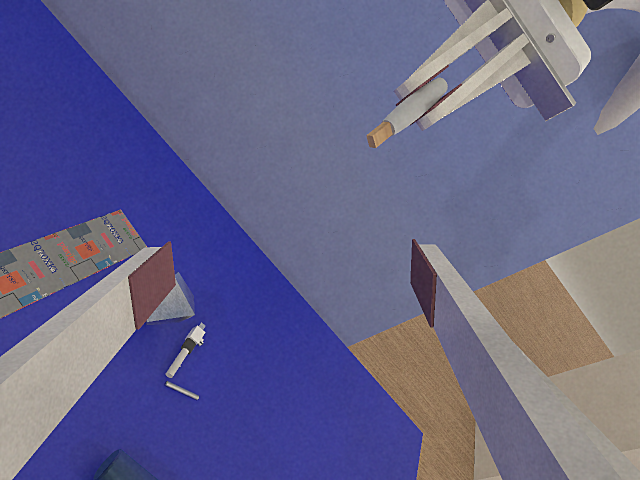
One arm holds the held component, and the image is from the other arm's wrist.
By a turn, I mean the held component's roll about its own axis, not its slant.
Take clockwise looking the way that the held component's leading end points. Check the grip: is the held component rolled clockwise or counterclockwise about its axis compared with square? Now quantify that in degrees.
31° counterclockwise
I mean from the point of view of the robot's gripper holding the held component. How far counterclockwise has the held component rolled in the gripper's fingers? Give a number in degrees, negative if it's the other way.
31
